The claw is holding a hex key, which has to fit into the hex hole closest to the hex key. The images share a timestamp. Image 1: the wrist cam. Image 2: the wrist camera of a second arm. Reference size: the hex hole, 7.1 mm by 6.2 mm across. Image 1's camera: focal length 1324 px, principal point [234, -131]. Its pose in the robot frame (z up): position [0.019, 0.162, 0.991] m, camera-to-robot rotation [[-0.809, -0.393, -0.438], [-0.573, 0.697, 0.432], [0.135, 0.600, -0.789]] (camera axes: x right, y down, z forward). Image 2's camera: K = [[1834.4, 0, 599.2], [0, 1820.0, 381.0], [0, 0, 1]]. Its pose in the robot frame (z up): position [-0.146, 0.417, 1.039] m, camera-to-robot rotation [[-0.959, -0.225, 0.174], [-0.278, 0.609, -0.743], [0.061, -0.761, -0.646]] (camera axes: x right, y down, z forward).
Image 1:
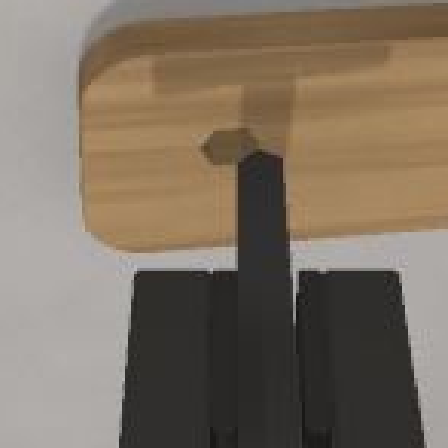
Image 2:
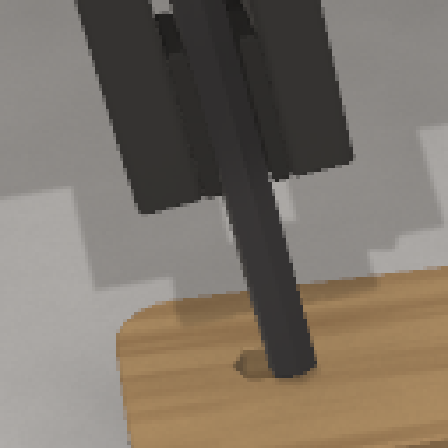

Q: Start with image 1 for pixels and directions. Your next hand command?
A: Tilt the hex key's back end 5.3° right and 17.8° farther from the camera, pivoting on its tip. Roll it 21.0° counterclockwise, as seen from its back end. Shift the hex key 3.1 mm left and 3.9 mm closer to the camera. Then guide it straight in.
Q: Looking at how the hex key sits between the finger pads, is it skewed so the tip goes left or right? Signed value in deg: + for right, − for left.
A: 0.0
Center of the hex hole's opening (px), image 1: [230, 147]
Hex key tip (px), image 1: [261, 170]
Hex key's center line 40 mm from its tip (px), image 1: [269, 415]
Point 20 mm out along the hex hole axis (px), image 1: [255, 291]
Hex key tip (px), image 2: [294, 368]
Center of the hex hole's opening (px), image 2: [261, 362]
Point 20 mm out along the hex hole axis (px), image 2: [251, 236]
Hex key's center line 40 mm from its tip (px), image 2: [214, 69]
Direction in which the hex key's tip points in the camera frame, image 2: [0.16, 0.88, 0.44]
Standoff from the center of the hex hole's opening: 1.0 mm
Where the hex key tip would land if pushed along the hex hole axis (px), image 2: [294, 374]
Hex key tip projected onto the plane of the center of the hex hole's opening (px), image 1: [259, 164]
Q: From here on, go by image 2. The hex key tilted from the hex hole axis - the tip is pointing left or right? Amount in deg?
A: Right, 10.0°
